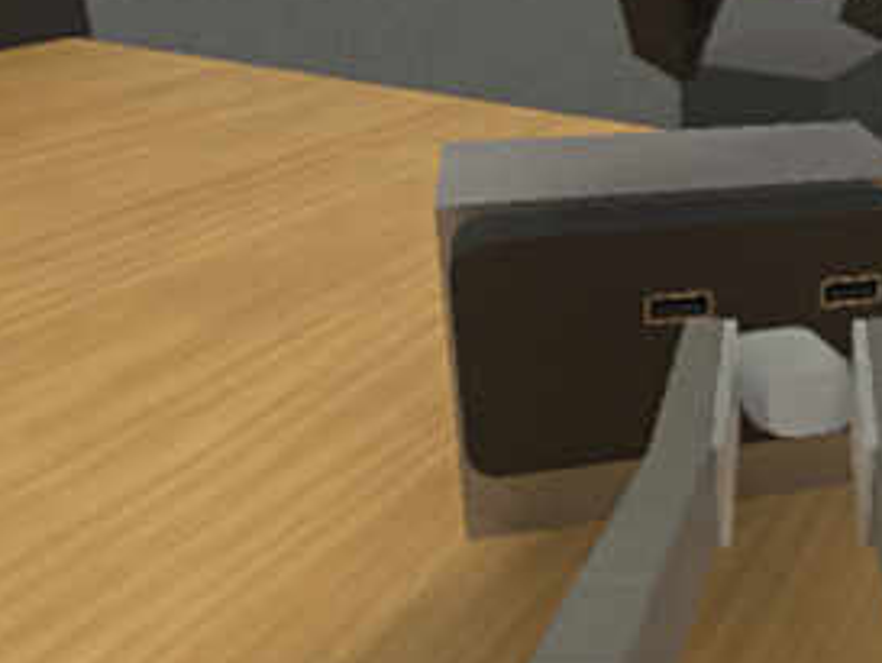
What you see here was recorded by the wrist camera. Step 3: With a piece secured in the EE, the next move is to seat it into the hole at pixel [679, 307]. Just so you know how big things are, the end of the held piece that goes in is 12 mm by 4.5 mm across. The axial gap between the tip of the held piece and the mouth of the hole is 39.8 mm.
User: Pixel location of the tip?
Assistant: [756, 344]
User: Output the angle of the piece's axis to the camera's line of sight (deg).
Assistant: 18°
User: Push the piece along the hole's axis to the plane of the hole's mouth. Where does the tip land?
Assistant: [710, 250]
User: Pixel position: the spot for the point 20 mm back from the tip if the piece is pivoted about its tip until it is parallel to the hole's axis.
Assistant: [788, 409]
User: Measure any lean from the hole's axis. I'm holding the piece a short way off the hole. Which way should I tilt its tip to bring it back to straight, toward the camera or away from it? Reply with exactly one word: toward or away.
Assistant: toward
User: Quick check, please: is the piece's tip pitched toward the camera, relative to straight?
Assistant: No
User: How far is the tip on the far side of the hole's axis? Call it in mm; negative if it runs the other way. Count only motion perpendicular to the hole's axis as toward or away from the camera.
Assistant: -9.1
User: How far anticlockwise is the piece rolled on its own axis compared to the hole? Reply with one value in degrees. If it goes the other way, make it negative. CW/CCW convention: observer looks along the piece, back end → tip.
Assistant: +1
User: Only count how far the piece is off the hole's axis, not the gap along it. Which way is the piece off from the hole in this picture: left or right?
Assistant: right
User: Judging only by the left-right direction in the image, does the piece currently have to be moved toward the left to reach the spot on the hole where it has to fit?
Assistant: Yes
